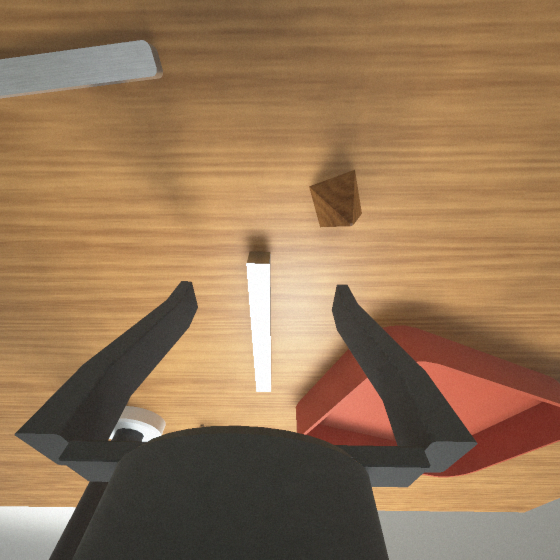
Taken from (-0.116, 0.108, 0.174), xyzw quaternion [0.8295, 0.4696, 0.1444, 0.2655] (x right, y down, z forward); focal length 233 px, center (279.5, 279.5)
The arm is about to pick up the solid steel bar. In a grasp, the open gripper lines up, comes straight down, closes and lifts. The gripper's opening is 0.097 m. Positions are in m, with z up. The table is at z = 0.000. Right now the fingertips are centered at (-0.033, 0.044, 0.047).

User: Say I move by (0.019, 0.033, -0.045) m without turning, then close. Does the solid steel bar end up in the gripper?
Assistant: No.

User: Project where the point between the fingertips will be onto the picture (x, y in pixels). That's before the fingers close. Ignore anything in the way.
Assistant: (312, 263)
